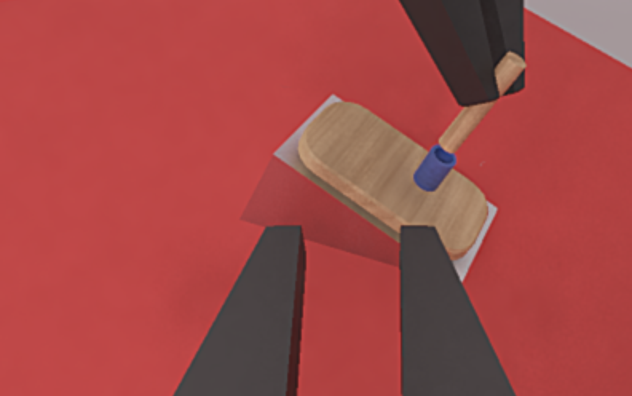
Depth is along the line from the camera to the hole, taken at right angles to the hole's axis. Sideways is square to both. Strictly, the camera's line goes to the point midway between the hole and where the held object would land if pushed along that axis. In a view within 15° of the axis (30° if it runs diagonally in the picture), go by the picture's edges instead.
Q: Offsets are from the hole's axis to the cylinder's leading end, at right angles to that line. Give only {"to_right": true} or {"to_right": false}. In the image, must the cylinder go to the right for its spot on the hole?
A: {"to_right": true}
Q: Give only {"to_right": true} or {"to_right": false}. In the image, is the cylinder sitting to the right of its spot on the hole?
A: {"to_right": false}
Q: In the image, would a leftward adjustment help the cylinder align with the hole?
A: No
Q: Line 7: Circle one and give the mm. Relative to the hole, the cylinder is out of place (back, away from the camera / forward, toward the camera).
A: Forward, toward the camera, 17.3 mm
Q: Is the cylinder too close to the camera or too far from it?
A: Too close
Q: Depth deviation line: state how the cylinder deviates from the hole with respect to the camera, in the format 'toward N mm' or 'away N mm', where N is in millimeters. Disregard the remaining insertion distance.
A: toward 17.3 mm
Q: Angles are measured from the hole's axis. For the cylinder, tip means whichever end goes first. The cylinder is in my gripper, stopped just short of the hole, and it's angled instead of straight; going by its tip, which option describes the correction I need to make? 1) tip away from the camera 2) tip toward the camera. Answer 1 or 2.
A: 1
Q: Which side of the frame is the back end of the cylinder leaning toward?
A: Right
